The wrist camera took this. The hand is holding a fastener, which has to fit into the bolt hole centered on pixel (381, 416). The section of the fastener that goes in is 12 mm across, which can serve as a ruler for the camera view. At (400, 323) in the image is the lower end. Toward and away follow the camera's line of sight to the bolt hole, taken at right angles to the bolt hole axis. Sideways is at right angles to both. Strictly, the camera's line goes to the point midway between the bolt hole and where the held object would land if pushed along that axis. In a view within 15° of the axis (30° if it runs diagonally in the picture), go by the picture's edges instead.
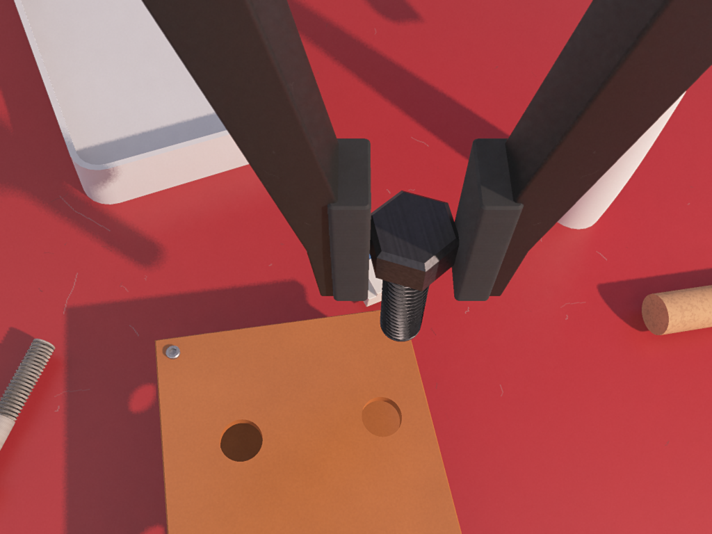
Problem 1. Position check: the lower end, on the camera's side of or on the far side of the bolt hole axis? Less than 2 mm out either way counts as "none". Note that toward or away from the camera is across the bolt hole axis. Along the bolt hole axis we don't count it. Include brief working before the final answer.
Lower end at (400, 323), bolt hole at (381, 416)
Gap along the axis ≈ 36.6 mm
Pushed straight in, it lands at (380, 370)
Its miss has a component of 41.5 px away from the camera
Scale that way ≈ 2.93 px/mm
Offset = 41.5 / 2.93 = 14.2 mm
Final answer: far side

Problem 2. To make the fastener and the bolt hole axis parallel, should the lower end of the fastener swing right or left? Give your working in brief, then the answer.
Lower end at (400, 323)
30 mm back along its center line: (407, 270)
If it were straight, that would be at (422, 271)
The difference has a component of 13.4 px left
At about 4.14 px/mm, that's 13.4 / 4.14 = 3.2 mm
Its rear end leans asin(3.2 / 30) = 6° that way, so its lower end points right
Final answer: left
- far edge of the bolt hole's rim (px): (389, 399)
